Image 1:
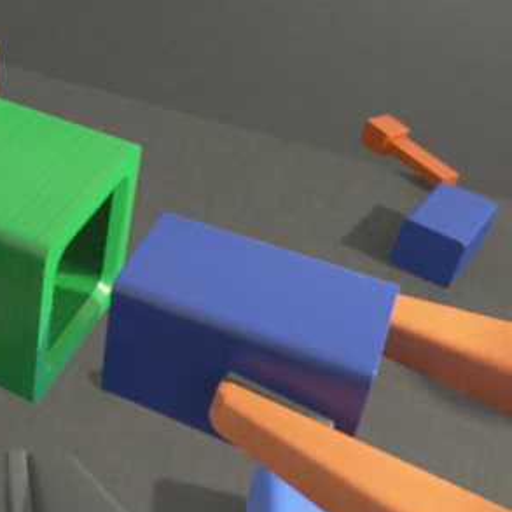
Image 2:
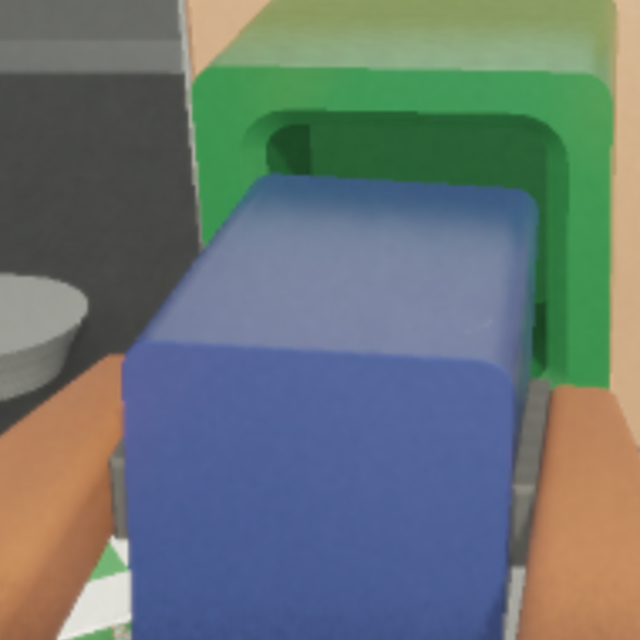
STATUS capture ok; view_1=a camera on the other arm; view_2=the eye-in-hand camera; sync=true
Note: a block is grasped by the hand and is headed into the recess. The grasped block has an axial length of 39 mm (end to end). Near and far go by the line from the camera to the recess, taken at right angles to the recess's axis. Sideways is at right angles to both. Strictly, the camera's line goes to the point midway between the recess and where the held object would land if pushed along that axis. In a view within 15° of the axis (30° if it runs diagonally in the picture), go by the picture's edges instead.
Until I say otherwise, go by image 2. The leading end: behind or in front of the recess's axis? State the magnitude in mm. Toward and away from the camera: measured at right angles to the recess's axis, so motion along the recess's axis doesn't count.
1 mm behind
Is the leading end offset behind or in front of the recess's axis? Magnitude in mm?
1 mm behind
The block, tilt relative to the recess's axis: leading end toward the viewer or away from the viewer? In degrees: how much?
3 degrees away
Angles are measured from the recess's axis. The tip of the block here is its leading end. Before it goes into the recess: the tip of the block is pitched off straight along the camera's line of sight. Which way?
Away from the lens
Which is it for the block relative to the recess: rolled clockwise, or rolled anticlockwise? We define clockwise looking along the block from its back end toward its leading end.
Clockwise
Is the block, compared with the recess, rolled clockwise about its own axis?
Yes
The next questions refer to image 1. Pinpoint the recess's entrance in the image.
(88, 273)
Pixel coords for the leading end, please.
(133, 298)
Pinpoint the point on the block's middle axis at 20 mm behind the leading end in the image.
(246, 340)
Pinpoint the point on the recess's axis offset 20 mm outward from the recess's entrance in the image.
(193, 317)
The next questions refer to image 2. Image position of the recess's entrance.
(407, 266)
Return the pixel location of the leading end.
(391, 317)
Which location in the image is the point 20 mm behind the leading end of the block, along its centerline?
(359, 408)
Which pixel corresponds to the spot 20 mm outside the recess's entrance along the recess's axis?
(376, 355)
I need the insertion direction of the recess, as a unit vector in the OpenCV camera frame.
[0.00, -0.38, 0.93]
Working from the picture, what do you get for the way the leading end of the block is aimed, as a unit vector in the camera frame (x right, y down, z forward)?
[-0.02, -0.34, 0.94]
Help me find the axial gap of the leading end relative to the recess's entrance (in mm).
9
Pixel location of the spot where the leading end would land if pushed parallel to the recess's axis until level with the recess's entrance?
(405, 278)
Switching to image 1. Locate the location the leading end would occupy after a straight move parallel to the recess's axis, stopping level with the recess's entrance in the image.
(87, 279)
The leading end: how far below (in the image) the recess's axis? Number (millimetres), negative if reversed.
1
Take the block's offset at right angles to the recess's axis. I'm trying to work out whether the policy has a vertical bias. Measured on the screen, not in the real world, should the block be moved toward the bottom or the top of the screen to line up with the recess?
Top
